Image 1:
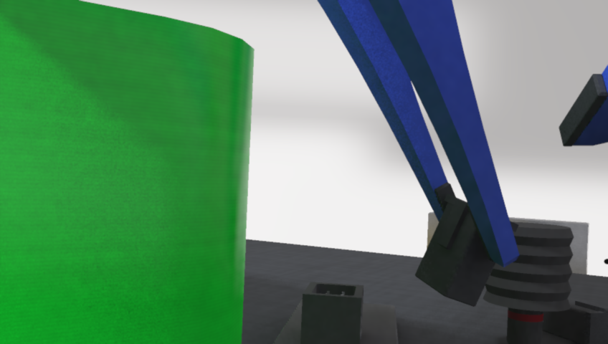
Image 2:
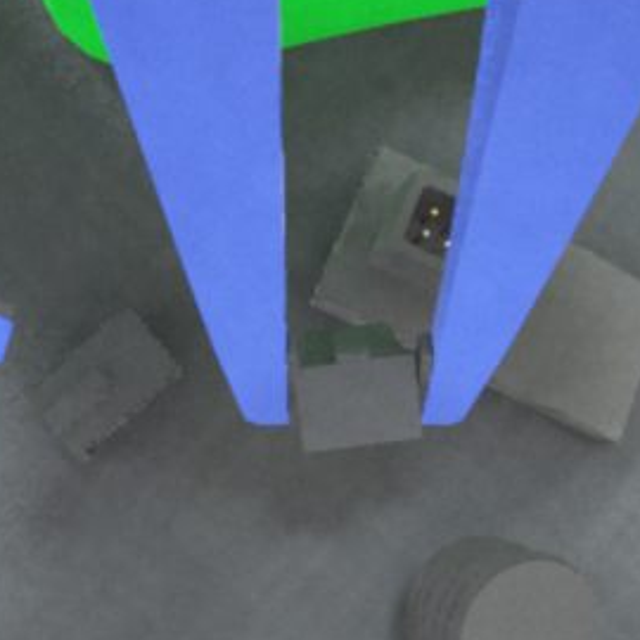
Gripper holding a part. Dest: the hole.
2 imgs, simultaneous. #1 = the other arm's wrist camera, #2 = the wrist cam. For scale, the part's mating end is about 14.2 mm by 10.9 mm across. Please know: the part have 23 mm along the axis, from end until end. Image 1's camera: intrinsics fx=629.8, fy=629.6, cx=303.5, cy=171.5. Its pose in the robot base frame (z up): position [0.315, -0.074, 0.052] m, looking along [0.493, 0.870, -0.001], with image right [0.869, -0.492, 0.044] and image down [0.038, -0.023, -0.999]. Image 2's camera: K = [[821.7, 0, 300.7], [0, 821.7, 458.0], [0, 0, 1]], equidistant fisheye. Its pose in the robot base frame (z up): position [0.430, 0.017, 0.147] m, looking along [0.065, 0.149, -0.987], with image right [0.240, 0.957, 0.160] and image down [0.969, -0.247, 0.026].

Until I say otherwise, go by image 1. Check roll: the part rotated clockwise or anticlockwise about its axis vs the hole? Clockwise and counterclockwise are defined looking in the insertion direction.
anticlockwise
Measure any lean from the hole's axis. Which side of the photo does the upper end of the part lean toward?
The right.
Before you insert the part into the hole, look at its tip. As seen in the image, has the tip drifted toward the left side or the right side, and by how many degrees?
The left side, 22 degrees
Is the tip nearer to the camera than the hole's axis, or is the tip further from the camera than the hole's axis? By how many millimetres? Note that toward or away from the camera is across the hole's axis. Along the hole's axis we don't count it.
nearer, 7.9 mm
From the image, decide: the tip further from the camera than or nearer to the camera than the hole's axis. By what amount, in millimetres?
nearer, 7.9 mm
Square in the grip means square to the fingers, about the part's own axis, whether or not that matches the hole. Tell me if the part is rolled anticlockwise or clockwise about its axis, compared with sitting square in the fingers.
anticlockwise
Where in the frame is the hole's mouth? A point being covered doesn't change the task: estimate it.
[334, 289]
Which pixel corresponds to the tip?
[444, 291]
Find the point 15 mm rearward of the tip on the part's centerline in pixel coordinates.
[468, 237]
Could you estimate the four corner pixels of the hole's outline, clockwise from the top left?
[317, 283], [356, 286], [353, 295], [311, 292]
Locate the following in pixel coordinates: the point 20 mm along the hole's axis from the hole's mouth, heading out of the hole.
[337, 215]
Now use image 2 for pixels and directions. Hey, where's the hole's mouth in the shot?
[451, 229]
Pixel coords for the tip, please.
[348, 360]
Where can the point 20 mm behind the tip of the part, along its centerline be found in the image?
[357, 397]
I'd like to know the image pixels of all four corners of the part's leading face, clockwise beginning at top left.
[298, 332], [390, 320], [397, 387], [308, 399]
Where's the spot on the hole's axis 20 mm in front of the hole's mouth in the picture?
[497, 197]
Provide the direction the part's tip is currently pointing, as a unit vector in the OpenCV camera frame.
[0.00, -0.36, 0.93]
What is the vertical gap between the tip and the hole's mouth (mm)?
3.0 mm
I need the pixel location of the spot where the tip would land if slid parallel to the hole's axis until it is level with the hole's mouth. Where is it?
[344, 362]
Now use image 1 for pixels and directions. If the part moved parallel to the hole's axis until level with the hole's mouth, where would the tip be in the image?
[443, 302]
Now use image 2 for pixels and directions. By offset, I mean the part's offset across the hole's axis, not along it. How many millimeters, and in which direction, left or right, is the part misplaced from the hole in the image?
18.5 mm, left
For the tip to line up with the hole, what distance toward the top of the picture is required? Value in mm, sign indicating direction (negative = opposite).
+22.9
